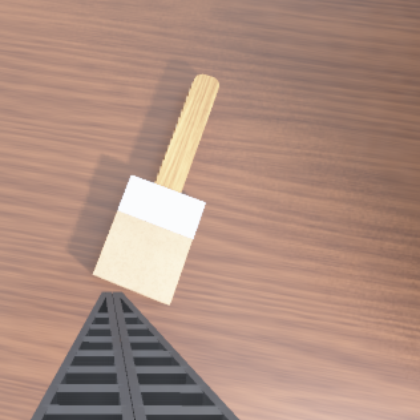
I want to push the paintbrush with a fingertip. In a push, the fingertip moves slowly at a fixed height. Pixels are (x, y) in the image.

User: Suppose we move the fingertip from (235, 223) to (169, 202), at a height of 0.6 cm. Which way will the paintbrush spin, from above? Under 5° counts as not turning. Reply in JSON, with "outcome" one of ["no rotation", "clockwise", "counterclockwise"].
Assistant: {"outcome": "no rotation"}

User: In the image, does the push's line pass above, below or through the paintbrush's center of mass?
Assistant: Through it

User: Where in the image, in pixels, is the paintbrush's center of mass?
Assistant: (162, 200)

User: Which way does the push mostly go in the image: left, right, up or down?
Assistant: left
